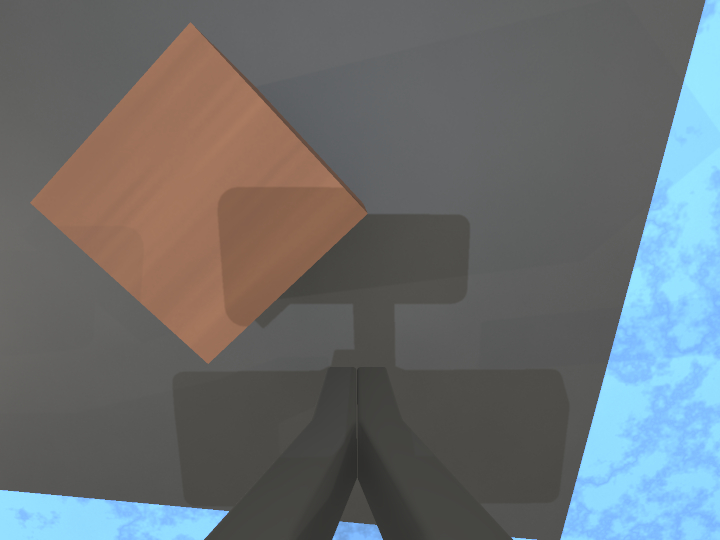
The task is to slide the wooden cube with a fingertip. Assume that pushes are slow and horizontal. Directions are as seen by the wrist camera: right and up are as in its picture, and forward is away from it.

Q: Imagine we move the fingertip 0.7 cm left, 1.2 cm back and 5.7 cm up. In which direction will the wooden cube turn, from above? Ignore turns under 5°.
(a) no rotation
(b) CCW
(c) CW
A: b

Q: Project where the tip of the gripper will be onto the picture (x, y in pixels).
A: [333, 208]

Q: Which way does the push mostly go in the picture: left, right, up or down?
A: up

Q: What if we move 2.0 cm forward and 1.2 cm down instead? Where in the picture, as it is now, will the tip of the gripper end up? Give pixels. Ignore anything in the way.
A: [357, 407]

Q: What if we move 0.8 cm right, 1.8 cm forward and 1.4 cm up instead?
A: [379, 340]

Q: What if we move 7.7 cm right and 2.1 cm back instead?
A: [648, 418]

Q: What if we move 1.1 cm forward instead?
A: [357, 383]

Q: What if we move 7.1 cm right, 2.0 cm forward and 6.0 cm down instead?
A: [550, 539]
